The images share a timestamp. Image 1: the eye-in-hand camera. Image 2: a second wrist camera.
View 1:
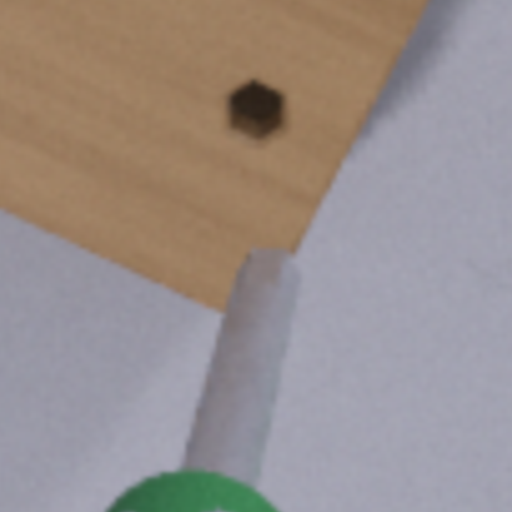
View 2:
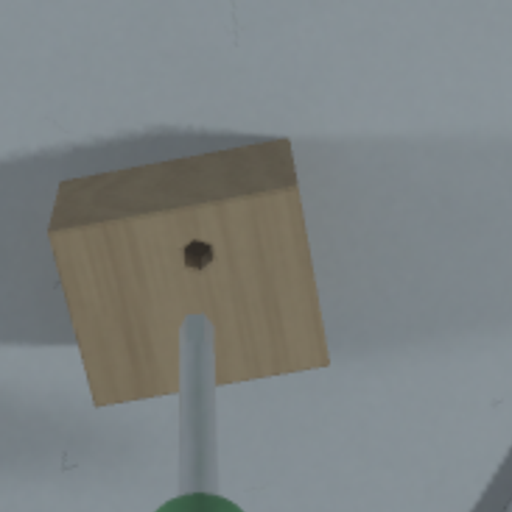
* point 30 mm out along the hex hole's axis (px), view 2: (197, 324)
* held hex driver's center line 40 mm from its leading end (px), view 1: (223, 458)
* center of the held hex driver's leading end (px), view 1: (269, 273)
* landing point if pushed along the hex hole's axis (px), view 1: (288, 135)
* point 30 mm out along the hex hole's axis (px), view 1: (236, 212)
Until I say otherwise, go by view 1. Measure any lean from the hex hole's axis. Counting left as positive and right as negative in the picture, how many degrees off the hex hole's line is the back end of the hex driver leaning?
2°
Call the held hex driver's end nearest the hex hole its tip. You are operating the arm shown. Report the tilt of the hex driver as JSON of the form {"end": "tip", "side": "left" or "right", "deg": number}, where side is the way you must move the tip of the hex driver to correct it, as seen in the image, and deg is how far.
{"end": "tip", "side": "left", "deg": 2}
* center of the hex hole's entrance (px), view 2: (197, 256)
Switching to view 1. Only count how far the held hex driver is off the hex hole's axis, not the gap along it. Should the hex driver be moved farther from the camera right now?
No
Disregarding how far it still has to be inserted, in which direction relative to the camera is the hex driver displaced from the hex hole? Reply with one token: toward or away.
away
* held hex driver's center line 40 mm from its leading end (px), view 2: (198, 460)
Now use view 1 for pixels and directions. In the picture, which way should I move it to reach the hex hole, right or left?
left
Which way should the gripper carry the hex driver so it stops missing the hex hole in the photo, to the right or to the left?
It should carry it to the left.
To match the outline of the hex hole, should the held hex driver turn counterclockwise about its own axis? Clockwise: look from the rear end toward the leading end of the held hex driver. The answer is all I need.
no
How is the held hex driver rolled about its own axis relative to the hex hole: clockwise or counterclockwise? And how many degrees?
counterclockwise, 24°
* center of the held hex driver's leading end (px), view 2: (196, 326)
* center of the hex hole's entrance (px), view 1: (254, 112)
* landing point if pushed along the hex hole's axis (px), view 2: (196, 236)
